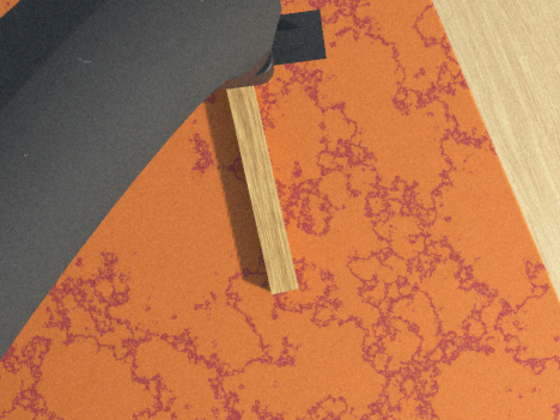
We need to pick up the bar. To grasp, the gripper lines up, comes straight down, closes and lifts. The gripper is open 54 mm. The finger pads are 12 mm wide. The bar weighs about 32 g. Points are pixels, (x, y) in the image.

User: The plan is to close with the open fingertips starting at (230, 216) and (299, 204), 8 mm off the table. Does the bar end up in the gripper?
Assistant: Yes
